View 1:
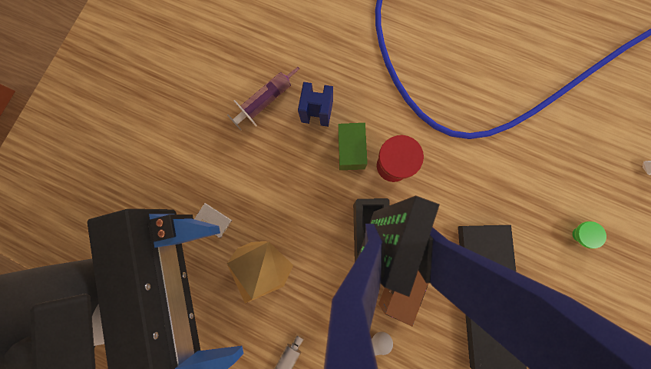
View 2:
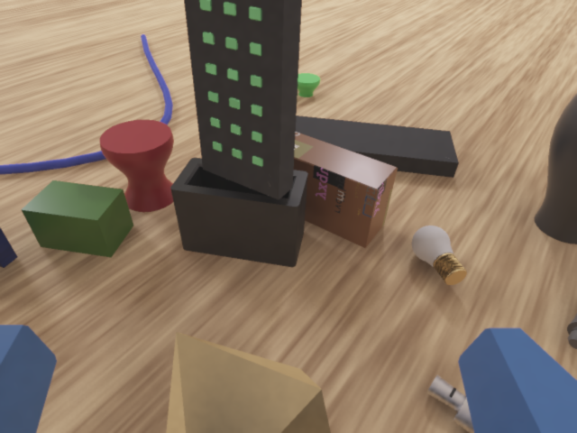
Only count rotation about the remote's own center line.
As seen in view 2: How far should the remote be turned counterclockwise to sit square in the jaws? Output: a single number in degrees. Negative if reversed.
+21
